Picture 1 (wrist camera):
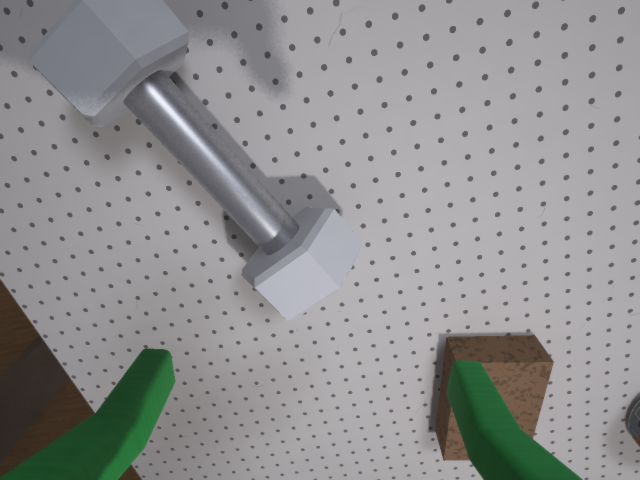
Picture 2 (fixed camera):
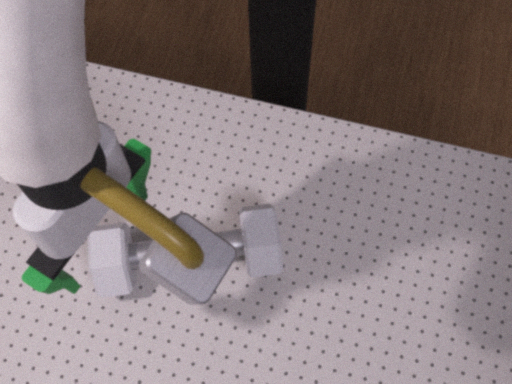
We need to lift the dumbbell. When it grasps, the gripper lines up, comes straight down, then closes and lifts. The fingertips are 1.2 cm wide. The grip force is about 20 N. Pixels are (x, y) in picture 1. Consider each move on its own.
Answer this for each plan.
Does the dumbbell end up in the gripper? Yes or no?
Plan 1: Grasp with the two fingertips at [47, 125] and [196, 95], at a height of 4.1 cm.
No
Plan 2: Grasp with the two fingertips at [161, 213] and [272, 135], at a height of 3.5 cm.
No
